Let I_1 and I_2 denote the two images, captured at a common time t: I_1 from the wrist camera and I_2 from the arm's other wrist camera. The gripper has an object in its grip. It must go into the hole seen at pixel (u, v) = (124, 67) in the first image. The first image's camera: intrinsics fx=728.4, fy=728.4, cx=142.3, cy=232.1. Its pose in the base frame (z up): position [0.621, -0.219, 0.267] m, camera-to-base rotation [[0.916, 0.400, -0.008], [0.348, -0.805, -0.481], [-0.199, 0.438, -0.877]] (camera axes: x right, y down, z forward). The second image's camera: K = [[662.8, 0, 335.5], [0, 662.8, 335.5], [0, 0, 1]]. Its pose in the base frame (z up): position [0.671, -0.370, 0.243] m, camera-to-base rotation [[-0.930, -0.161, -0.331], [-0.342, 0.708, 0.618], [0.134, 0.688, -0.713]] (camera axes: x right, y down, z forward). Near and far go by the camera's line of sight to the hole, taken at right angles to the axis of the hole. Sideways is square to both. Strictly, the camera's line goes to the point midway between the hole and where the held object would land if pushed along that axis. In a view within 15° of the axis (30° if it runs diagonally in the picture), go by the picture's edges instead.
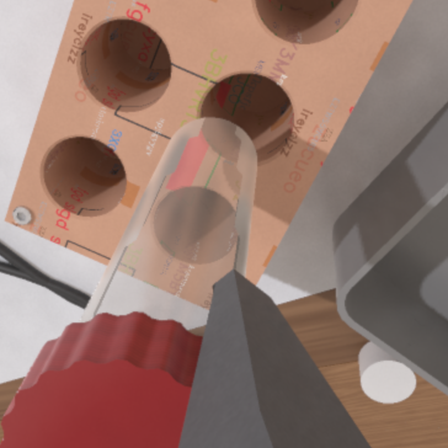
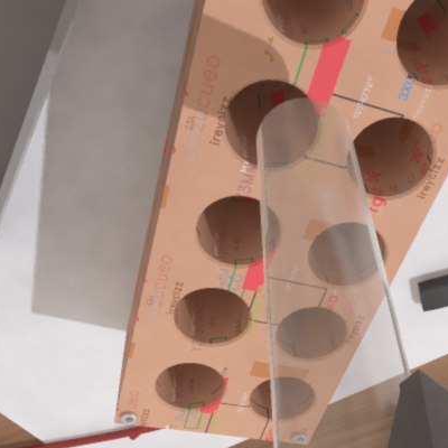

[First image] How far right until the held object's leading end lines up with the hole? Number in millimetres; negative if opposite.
-35
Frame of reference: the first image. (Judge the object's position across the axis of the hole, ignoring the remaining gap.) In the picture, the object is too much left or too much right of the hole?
Too much right
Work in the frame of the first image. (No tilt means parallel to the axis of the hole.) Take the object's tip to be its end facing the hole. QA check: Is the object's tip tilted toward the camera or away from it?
The tip is tilted 3° away from the camera.
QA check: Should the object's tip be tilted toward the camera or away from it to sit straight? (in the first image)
The tip should be tilted 3° toward the camera.
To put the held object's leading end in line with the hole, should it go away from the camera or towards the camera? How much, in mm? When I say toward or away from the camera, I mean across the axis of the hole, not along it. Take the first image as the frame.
4 mm towards
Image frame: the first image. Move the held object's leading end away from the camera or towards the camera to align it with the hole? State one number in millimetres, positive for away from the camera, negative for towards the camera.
-4
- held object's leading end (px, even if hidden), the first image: (210, 161)
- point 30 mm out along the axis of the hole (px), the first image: (99, 95)
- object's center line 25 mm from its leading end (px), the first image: (201, 193)
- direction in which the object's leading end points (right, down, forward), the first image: [0.18, -0.40, 0.90]
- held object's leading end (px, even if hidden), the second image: (303, 140)
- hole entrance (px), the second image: (390, 160)
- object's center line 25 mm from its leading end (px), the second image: (312, 193)
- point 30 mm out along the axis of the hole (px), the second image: (411, 212)
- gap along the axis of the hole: 21 mm
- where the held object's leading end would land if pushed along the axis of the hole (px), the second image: (296, 106)
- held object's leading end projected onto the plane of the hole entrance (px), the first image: (219, 137)
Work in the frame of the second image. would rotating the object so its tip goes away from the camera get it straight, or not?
yes
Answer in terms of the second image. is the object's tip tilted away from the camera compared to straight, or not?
no
